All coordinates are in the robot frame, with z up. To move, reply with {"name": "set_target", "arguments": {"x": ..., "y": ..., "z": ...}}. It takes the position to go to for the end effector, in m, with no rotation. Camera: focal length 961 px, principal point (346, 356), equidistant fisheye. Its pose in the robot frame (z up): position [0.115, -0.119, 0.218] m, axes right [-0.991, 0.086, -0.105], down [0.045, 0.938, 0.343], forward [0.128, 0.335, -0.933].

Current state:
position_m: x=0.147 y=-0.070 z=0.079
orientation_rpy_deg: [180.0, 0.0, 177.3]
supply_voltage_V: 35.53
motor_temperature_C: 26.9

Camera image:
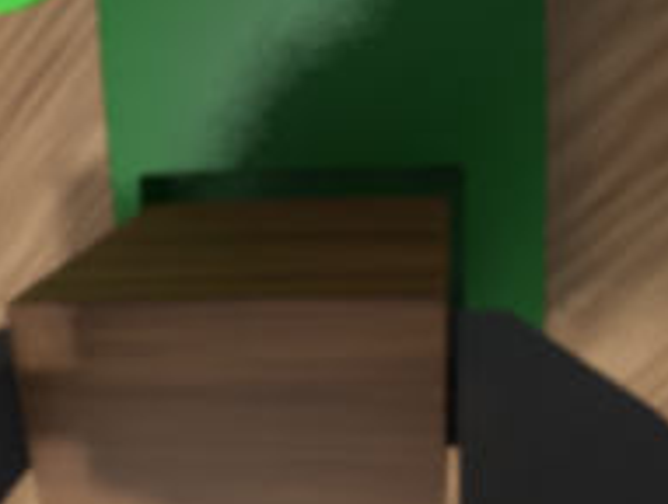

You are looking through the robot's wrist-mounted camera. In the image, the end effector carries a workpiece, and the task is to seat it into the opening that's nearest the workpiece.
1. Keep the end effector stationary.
{"name": "set_target", "arguments": {"x": 0.147, "y": -0.070, "z": 0.079}}

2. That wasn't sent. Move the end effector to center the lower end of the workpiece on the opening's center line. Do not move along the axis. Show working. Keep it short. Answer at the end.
Now at x=0.147 y=-0.070 z=0.079
Move by x=0.000 y=-0.002 z=0.000
x: 0.147 + 0.000 = 0.147
y: -0.070 - 0.002 = -0.072
z: 0.079 + 0.000 = 0.079
=> {"name": "set_target", "arguments": {"x": 0.147, "y": -0.072, "z": 0.079}}
